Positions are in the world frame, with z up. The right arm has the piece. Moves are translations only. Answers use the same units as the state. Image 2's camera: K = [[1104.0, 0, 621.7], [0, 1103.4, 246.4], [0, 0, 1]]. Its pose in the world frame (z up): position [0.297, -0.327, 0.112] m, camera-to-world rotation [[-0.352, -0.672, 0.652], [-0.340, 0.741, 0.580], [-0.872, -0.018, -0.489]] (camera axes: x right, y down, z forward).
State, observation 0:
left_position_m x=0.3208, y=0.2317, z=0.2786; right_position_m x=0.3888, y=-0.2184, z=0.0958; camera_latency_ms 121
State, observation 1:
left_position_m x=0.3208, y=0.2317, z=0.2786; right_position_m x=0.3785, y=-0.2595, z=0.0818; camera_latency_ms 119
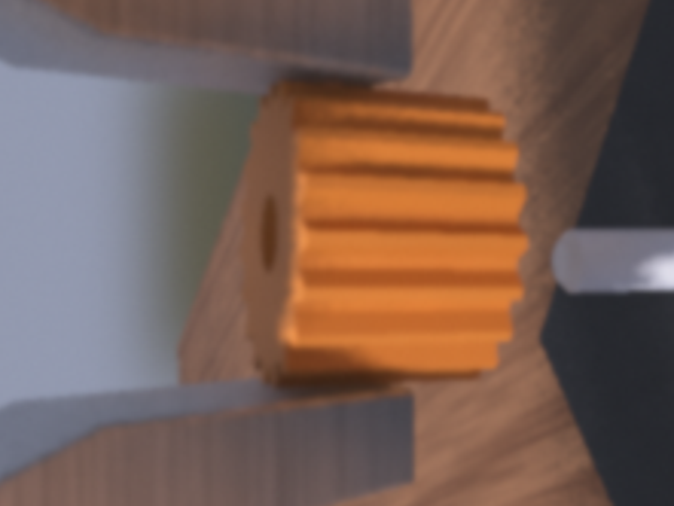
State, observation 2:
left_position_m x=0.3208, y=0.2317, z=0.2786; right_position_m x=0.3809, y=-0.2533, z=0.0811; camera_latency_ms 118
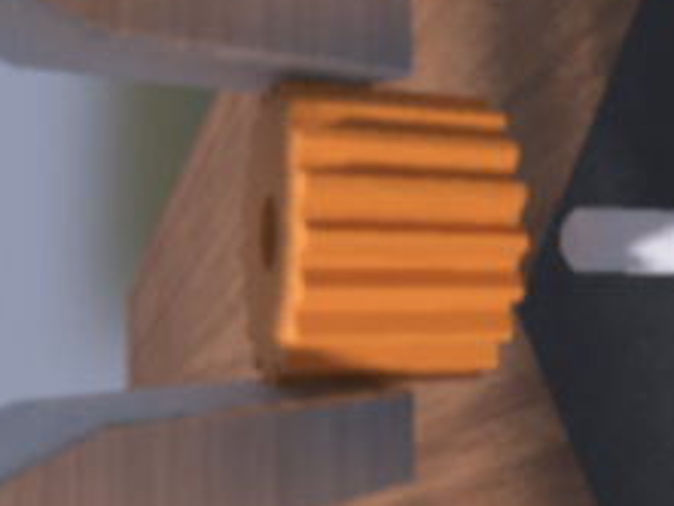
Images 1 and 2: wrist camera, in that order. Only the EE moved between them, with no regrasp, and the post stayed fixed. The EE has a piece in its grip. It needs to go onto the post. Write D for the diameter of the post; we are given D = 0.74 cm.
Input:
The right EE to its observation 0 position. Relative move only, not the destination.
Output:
x=0.0079, y=0.0349, z=0.0147

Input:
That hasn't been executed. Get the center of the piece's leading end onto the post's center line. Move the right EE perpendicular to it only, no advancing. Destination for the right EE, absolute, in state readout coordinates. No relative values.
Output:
x=0.3831, y=-0.2515, z=0.0811
